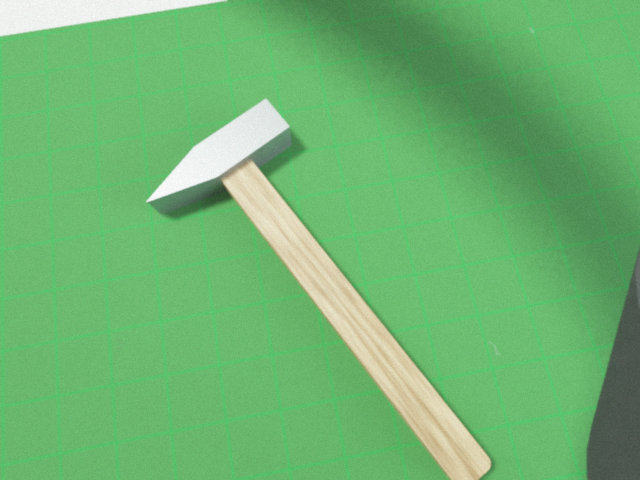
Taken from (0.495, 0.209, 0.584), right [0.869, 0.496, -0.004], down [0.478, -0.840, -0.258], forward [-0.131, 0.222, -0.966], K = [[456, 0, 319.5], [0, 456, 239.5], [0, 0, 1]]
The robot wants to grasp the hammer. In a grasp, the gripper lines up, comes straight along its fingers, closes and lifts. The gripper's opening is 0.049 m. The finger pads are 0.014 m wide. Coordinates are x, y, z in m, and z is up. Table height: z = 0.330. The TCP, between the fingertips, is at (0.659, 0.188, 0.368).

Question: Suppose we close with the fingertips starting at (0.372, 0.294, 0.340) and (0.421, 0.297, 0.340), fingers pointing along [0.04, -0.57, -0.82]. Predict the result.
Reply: It's held firmly, and lifts cleanly.
